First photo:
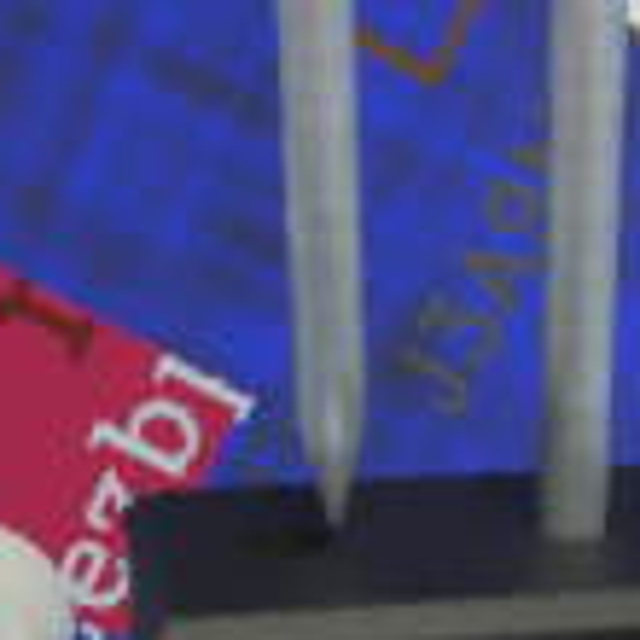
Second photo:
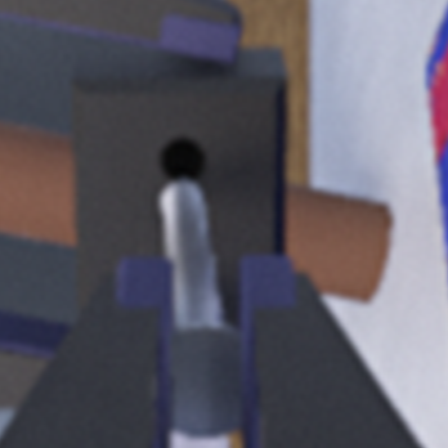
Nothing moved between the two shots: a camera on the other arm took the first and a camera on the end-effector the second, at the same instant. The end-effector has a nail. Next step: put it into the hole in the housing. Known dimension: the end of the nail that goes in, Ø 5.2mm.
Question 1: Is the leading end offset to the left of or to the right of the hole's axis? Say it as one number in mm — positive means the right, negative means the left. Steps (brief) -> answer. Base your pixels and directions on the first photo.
Leading end at (334, 522), hole at (286, 540)
Gap along the axis ≈ 1.3 mm
Pushed straight in, it lands at (334, 538)
Its miss has a component of 47.8 px to the right
Scale that way ≈ 13.62 px/mm
Offset = 47.8 / 13.62 = 3.5 mm
Answer: +3.5
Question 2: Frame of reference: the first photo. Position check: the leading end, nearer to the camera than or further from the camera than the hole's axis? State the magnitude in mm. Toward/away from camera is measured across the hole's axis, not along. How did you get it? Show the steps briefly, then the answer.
The first photo: leading end at (334, 522), hole at (286, 540)
The second photo: leading end at (181, 186), hole at (182, 160)
Let g be the gap along the axis, d the offset away from the first photo's camera, and s the offset to the right in the first photo
s ≈ 3.5 mm
In the first photo it looks 1.3 mm out along the axis: 0.94 g + 0.35 d = 1.3
In the second photo it looks 0.0 mm across the axis (right is positive): 1.0 d - 0.06 s = 0.0
Solving: g = 1.3 mm, d = 0.2 mm
Answer: Further, 0.2 mm
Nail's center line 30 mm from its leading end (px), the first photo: (319, 99)
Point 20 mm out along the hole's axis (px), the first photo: (279, 269)
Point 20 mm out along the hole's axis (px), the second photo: (180, 196)
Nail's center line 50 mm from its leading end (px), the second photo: (194, 293)
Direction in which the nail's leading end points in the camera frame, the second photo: [0.00, -0.31, 0.95]
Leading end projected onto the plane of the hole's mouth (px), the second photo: (181, 184)
